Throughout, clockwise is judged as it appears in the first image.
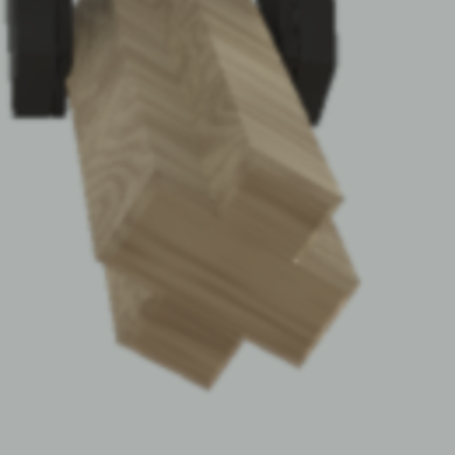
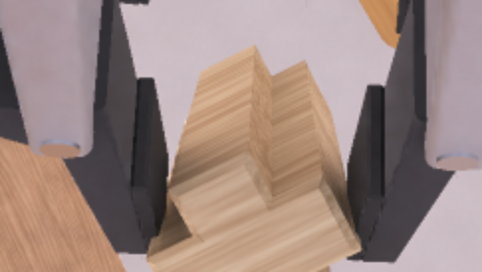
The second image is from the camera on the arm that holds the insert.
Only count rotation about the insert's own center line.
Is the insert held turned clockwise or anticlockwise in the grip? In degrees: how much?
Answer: Clockwise, 29.0°
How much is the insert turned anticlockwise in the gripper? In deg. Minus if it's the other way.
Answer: -29.0
